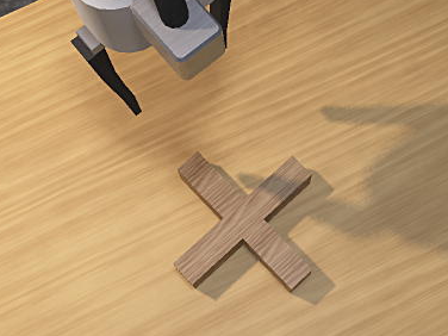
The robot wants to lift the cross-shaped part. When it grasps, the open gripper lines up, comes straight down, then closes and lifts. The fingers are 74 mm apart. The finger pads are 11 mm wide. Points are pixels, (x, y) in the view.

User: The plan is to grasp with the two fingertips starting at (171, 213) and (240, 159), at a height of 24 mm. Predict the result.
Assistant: It's held firmly, and lifts cleanly.
